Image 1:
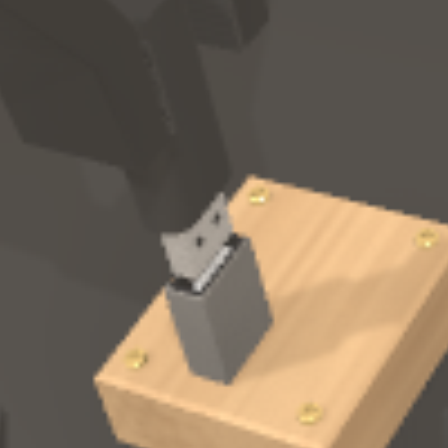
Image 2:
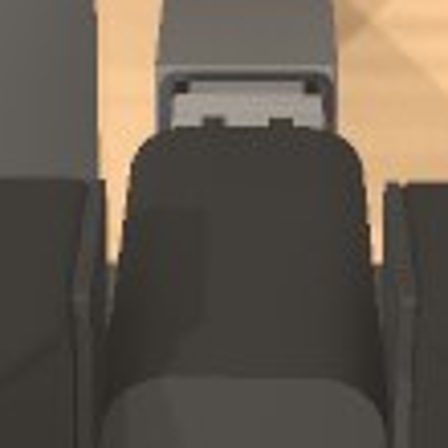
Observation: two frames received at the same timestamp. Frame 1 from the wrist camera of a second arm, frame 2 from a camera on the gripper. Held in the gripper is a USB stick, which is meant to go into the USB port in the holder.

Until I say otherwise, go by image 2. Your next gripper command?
It's lined up and straight, so push it straight in.

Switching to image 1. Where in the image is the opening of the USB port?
x=206, y=261

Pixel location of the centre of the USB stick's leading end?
x=204, y=252

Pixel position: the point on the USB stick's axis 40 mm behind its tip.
x=144, y=57

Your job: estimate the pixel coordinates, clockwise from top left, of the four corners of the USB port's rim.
x=213, y=232, x=239, y=239, x=199, y=292, x=173, y=284

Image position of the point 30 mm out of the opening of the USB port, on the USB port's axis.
x=163, y=120

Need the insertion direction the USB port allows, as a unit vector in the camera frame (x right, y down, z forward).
[0.21, 0.72, 0.67]

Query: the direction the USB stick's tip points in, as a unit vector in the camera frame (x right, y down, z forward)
[0.21, 0.71, 0.67]

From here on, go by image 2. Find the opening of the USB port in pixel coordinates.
x=246, y=109

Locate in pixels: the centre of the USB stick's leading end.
x=247, y=119

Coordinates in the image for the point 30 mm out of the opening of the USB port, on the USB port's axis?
x=244, y=279

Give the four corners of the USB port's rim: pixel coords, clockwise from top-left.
x=170, y=81, x=323, y=82, x=322, y=138, x=170, y=137

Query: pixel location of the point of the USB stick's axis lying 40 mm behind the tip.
x=244, y=365

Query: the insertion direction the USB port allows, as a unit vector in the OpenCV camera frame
[0.01, -0.33, 0.94]

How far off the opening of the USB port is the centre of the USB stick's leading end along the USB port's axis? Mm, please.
2.0 mm

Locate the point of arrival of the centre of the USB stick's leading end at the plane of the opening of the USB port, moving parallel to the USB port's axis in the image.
x=247, y=109

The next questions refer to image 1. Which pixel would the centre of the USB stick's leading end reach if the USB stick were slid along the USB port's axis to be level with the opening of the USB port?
x=206, y=261
